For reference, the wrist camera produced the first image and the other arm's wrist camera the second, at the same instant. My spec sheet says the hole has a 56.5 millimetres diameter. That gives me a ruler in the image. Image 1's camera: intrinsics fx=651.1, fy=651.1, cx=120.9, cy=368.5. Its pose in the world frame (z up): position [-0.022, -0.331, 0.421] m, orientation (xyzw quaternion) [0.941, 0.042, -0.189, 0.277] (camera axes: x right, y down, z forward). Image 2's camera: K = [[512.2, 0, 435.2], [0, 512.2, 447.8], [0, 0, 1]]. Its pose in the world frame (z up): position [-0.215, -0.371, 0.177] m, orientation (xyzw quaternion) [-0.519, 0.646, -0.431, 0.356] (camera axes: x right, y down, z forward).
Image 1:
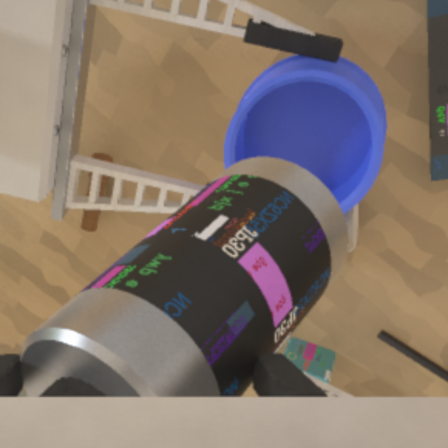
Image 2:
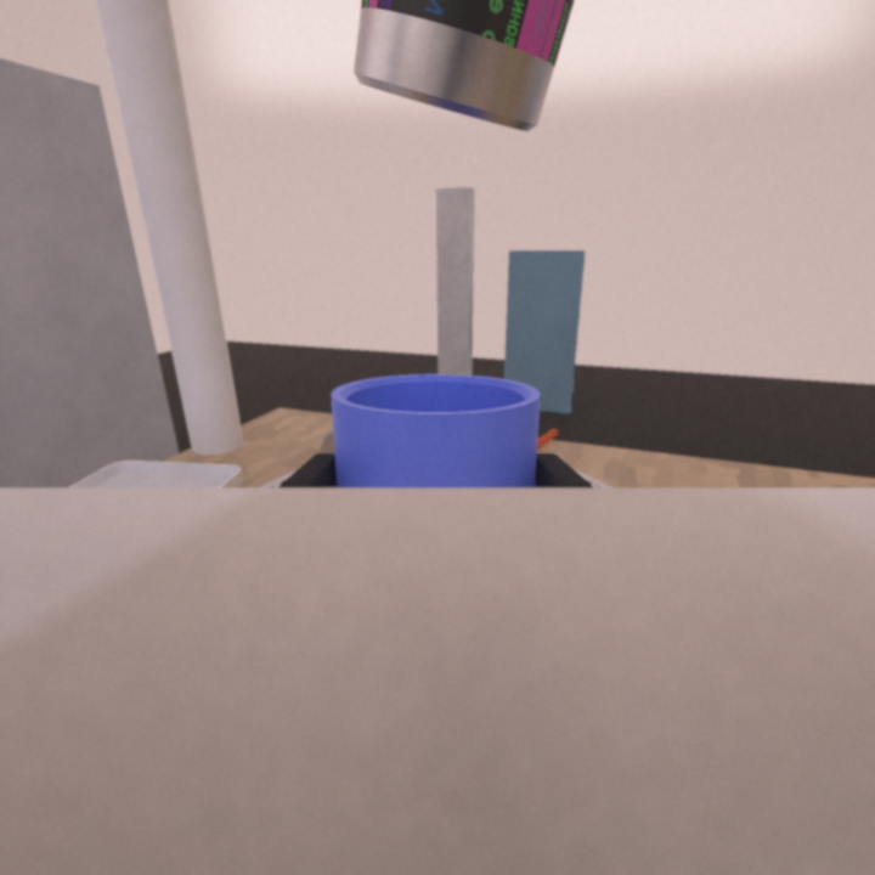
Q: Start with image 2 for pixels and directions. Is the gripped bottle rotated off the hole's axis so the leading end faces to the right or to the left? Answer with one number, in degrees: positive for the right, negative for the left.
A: -14

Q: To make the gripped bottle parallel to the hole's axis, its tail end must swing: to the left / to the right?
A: Left

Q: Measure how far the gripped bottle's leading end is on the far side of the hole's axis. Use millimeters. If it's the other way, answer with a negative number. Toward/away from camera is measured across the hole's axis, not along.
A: -0.4

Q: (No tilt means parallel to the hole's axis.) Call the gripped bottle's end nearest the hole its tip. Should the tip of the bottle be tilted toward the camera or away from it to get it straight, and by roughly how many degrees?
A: Toward the camera, 17°
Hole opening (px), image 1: (300, 153)
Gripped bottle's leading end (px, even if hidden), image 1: (276, 228)
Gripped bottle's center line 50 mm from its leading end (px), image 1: (195, 310)
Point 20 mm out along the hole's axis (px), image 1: (296, 167)
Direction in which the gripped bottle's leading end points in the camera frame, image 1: [0.59, -0.59, 0.54]
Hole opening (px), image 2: (435, 390)
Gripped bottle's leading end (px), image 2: (445, 107)
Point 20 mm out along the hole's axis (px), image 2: (435, 326)
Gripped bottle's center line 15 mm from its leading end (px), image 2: (459, 39)
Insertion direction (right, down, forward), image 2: [0.00, 0.96, 0.30]
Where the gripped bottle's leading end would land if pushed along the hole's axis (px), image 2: (444, 390)
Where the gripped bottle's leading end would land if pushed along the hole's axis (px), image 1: (297, 159)
